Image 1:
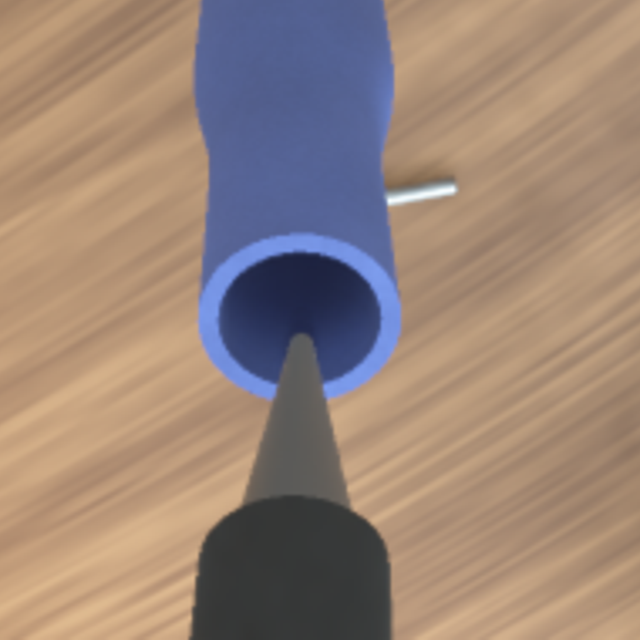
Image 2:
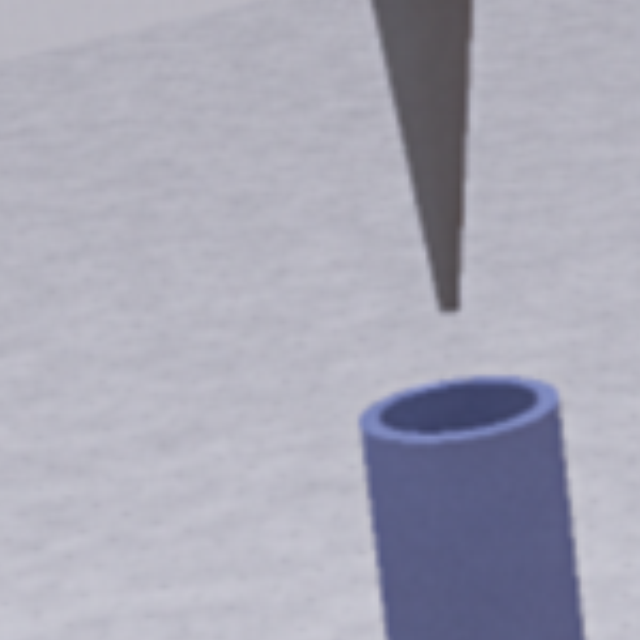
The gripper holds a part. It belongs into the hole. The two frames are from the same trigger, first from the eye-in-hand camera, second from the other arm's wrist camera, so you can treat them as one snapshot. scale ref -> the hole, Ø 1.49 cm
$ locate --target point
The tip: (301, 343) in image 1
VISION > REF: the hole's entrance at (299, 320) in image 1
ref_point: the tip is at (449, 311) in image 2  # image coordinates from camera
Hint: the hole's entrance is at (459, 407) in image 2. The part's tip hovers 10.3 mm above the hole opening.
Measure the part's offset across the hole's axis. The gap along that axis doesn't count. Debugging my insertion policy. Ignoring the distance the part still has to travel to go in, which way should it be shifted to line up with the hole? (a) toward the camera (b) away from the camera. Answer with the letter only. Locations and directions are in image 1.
b
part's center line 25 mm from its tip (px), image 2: (426, 41)
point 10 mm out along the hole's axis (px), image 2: (447, 304)
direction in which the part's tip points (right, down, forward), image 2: [0.05, 0.98, 0.18]
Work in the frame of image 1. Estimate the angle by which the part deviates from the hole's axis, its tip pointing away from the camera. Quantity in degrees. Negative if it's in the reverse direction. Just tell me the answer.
-1
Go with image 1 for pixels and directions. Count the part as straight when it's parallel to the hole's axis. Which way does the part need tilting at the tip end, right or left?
Left
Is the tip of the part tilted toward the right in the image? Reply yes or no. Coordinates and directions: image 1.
yes
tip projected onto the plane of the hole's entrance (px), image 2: (461, 419)
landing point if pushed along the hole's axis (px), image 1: (300, 287)
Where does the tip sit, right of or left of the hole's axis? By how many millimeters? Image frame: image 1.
right, 0.1 mm
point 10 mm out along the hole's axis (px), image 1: (301, 375)
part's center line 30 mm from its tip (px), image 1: (294, 551)
